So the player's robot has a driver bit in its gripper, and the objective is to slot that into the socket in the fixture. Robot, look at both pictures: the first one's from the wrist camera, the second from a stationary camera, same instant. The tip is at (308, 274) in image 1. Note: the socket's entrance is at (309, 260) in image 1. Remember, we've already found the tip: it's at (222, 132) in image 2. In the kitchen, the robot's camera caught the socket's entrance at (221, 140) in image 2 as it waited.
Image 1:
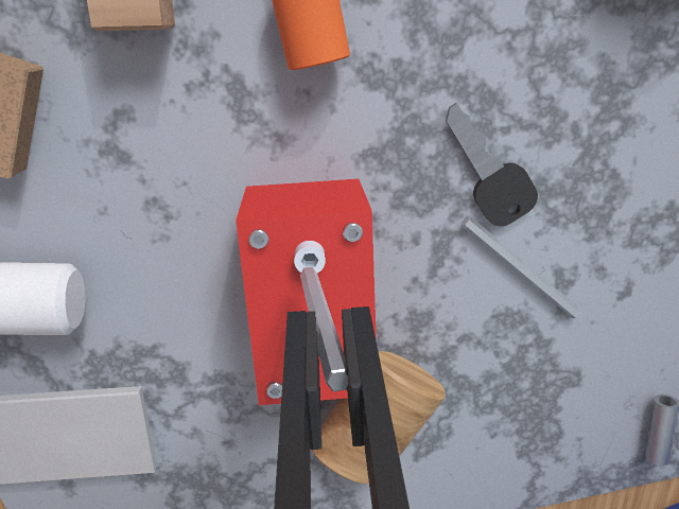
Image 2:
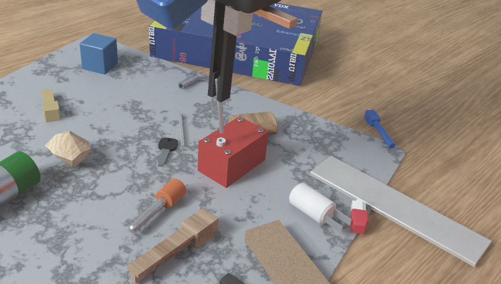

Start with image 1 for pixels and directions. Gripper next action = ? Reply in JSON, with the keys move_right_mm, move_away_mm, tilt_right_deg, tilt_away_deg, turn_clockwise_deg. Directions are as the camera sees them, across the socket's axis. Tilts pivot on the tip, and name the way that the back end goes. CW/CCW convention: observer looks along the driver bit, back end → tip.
{"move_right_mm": 0.5, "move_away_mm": 0.2, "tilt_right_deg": -4, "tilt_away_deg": 6, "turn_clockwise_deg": 0}
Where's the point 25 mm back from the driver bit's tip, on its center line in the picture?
(318, 309)
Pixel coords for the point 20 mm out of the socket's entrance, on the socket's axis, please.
(311, 293)
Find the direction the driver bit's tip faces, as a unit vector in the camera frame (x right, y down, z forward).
[-0.14, -0.27, 0.95]
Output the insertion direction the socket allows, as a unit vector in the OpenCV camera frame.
[-0.07, -0.37, 0.93]
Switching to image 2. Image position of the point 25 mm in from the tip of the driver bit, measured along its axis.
(220, 109)
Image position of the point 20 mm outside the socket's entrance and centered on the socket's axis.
(222, 122)
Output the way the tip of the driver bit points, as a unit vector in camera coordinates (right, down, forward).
[0.04, 0.79, 0.62]
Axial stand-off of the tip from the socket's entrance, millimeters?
9.1 mm
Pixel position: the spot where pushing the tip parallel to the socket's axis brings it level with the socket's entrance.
(221, 140)
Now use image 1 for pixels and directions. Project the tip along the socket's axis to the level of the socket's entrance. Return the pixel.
(307, 260)
